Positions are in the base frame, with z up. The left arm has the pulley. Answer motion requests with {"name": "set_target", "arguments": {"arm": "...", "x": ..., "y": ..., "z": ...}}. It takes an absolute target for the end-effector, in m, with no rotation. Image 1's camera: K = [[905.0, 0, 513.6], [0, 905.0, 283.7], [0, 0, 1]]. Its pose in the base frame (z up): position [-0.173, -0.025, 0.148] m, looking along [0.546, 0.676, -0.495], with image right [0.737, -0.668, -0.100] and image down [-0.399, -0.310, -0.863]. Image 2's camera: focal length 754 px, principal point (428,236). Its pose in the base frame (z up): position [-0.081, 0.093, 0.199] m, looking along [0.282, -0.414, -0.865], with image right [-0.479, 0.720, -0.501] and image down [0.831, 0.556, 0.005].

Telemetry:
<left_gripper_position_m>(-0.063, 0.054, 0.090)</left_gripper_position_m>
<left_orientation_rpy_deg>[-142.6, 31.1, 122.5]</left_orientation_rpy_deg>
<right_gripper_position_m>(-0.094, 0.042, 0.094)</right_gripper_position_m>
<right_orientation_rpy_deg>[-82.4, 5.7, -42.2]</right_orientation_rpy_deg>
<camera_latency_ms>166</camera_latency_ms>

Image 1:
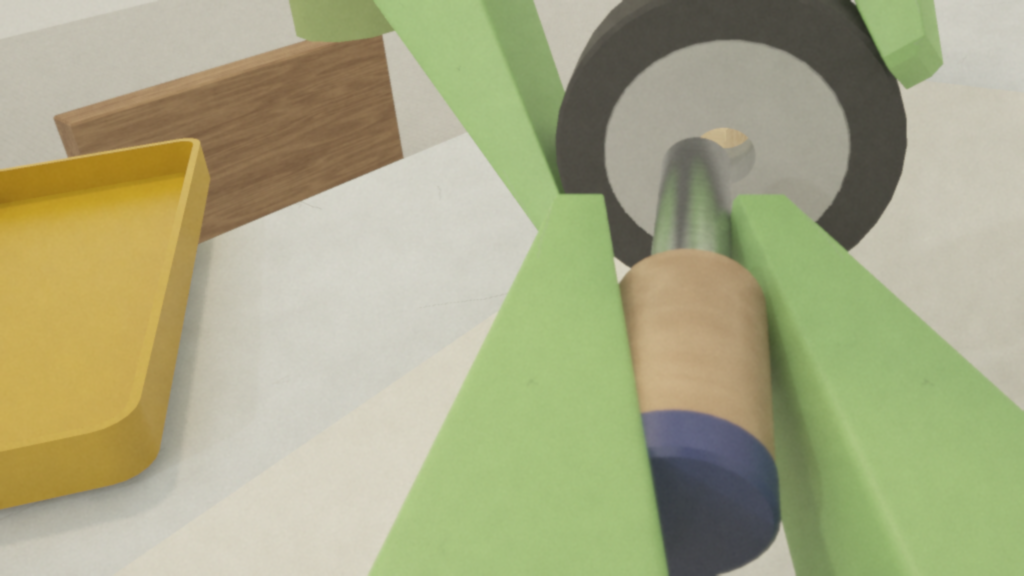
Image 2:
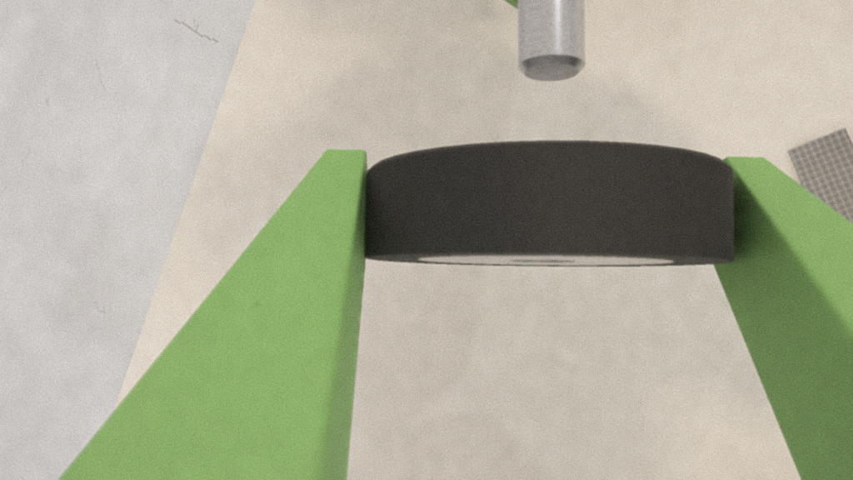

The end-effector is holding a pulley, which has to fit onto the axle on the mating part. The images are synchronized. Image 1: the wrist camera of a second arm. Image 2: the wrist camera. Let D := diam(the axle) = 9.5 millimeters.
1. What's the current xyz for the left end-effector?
(-0.063, 0.054, 0.090)
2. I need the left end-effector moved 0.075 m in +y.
{"name": "set_target", "arguments": {"arm": "left", "x": -0.063, "y": 0.129, "z": 0.090}}
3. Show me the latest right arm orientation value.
[-82.4, 5.7, -42.2]
